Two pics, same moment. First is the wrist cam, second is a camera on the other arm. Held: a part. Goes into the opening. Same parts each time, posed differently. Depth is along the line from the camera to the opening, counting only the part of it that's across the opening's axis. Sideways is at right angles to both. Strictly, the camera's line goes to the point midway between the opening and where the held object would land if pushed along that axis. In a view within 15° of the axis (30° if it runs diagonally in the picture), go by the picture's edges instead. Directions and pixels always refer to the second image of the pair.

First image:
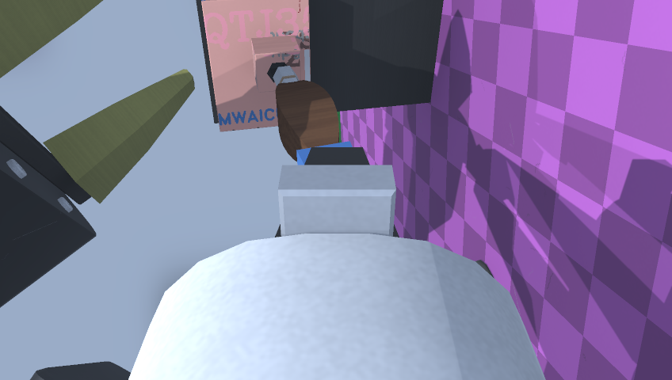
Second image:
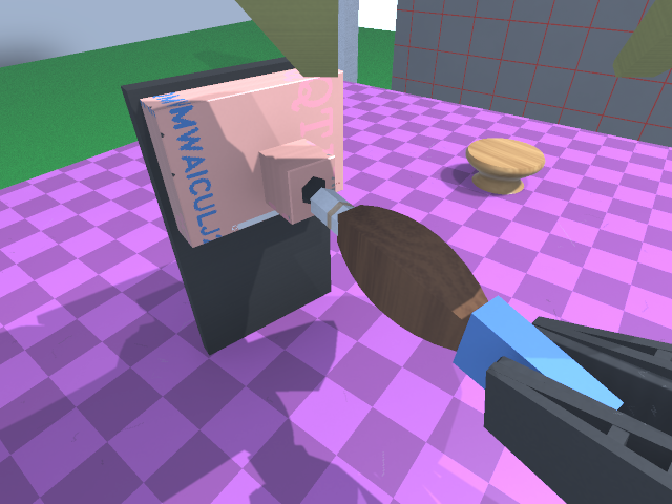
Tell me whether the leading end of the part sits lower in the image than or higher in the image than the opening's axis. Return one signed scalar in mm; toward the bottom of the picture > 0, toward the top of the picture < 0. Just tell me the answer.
1.0

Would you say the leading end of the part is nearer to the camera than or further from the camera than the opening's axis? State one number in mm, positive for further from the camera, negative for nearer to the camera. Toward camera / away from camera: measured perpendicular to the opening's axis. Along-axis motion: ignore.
1.2

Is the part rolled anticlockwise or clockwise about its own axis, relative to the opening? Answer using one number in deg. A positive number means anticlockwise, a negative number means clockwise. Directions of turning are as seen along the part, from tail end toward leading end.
1

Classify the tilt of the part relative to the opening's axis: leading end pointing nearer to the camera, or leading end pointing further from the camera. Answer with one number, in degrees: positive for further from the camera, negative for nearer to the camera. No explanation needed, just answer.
-3

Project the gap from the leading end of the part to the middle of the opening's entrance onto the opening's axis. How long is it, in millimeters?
3.3 mm

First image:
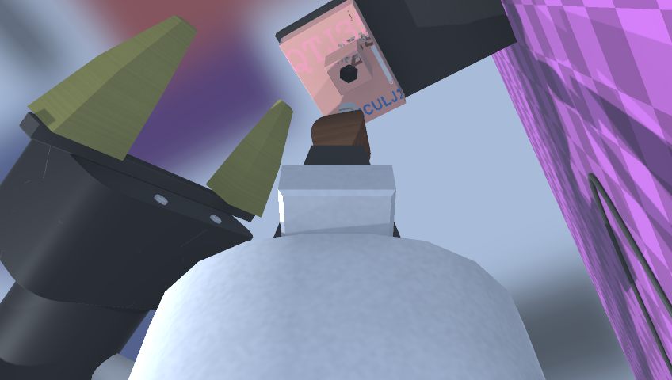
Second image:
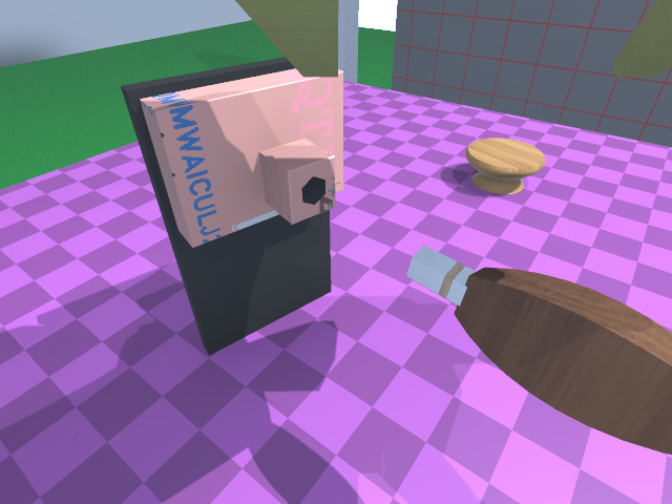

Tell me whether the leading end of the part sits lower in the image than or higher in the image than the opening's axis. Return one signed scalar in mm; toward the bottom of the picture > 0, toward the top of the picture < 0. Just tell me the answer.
0.1

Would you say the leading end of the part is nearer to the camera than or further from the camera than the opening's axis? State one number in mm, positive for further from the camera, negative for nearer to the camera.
-0.1

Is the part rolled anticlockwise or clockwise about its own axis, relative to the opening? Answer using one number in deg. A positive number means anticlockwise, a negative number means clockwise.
-17

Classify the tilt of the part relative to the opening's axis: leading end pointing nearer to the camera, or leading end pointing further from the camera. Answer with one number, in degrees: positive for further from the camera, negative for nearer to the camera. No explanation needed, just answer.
-6

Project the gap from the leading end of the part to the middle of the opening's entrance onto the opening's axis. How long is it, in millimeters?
40.8 mm

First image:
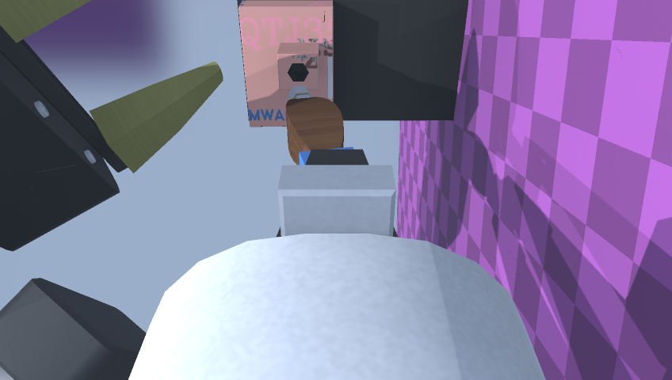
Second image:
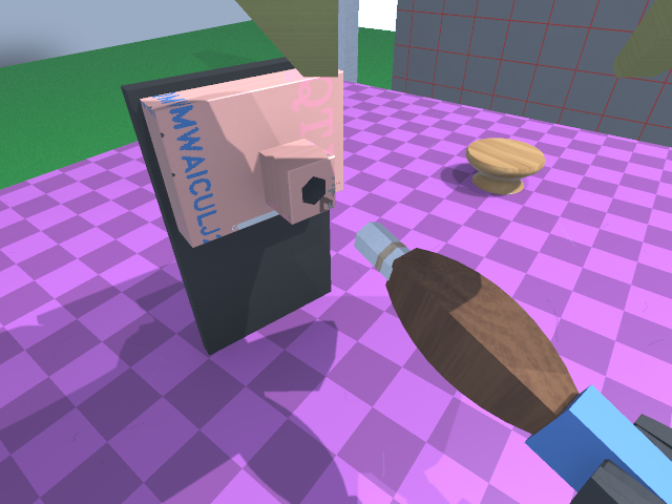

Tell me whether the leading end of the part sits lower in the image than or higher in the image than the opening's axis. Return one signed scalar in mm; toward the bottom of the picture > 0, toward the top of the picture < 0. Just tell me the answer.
1.4

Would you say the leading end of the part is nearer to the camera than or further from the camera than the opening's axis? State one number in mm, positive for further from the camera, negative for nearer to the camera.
0.9

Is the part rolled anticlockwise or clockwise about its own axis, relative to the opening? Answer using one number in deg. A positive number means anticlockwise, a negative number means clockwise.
0

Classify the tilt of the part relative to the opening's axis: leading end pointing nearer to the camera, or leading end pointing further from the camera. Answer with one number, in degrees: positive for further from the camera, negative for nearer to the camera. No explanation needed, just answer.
-9

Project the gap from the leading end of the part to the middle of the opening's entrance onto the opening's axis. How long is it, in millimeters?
23.6 mm

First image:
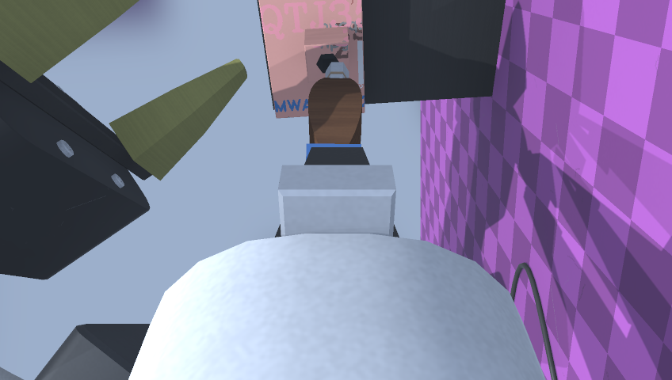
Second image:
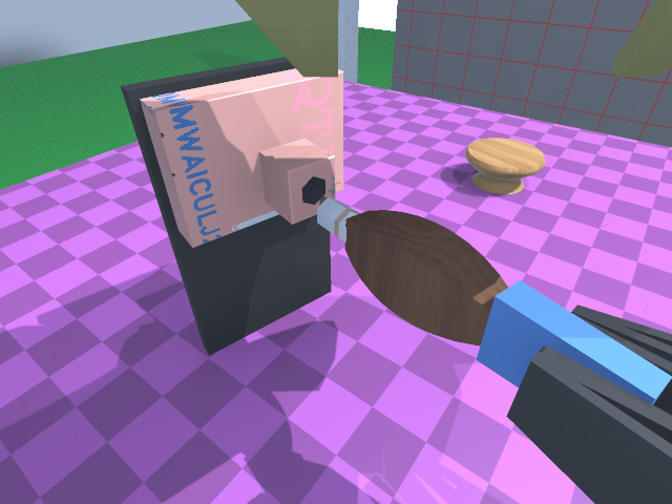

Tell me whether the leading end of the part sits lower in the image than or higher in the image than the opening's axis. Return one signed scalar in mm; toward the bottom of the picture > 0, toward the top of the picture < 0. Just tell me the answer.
2.5

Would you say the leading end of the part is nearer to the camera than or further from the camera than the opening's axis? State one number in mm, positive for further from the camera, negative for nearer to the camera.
2.4

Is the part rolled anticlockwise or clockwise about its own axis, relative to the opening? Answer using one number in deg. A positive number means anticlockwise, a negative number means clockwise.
-3

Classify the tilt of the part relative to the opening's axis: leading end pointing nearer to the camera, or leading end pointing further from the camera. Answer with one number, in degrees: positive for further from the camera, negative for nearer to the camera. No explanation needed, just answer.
2

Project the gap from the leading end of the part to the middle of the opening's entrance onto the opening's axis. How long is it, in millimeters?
6.7 mm

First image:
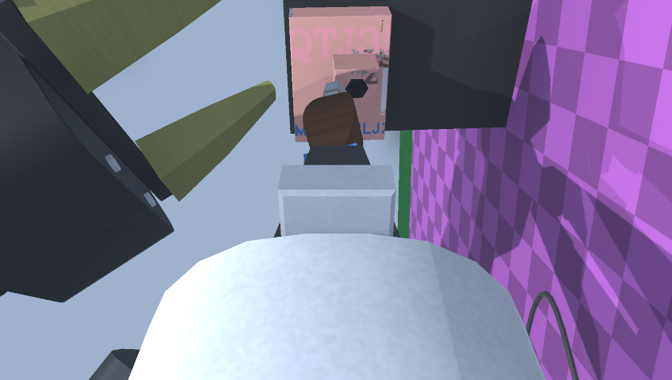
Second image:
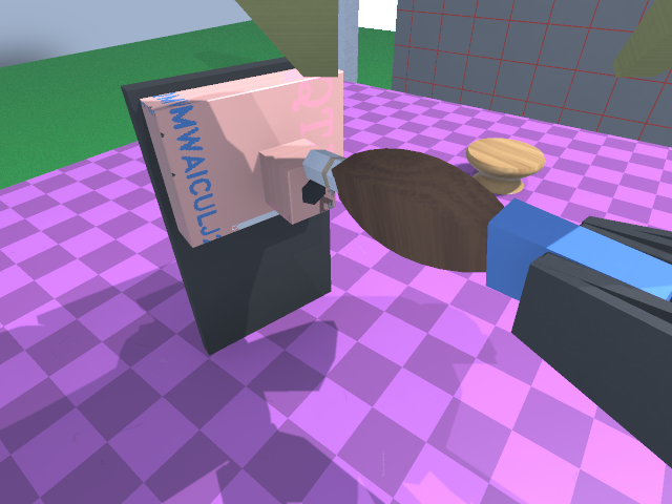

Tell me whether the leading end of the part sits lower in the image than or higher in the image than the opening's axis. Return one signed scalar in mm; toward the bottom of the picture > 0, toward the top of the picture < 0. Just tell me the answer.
-6.5

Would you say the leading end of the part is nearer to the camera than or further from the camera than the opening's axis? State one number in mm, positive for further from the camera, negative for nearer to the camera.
-6.2

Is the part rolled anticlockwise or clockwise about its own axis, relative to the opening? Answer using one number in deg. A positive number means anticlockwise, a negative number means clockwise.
14

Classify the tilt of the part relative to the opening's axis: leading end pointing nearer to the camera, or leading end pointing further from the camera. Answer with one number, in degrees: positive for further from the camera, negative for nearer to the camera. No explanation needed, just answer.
0

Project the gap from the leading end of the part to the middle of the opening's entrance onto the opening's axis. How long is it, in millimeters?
1.1 mm
